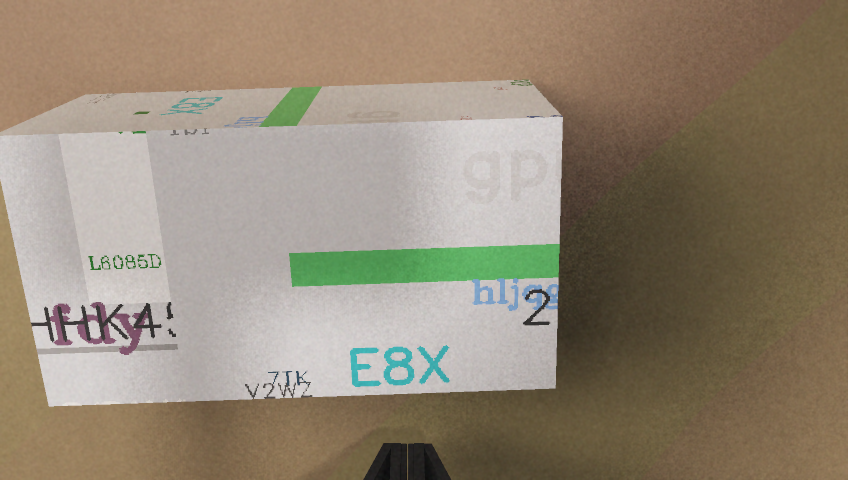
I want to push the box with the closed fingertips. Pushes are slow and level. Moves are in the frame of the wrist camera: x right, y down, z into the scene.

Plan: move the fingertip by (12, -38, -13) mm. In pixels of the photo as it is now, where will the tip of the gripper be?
(472, 263)

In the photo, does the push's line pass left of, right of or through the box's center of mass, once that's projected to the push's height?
Right of it

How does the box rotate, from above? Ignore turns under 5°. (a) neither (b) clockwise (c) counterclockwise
c
